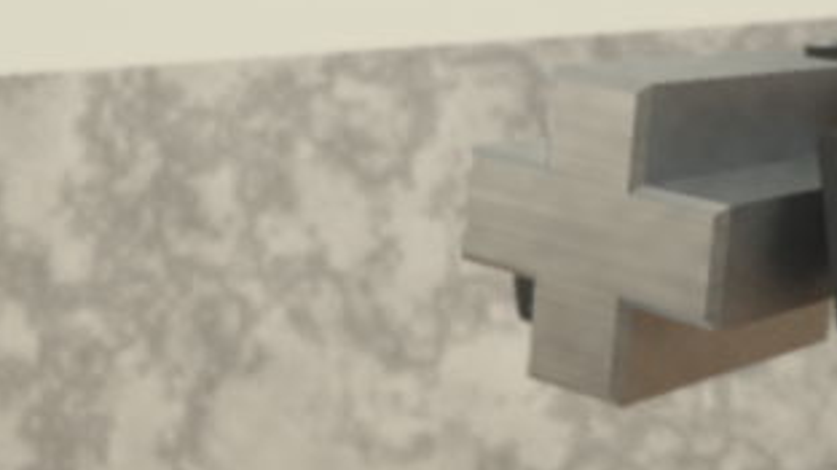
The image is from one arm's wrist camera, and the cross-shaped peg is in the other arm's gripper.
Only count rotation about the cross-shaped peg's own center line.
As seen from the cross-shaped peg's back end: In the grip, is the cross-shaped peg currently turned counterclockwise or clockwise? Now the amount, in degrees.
Counterclockwise, 12°

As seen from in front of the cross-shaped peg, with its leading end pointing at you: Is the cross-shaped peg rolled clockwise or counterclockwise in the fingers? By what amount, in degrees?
Clockwise, 12°

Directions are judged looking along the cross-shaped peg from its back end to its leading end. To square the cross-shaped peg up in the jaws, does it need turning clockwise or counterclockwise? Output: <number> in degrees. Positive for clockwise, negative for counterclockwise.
12

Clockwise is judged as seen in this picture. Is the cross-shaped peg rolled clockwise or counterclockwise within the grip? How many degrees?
Clockwise, 12°
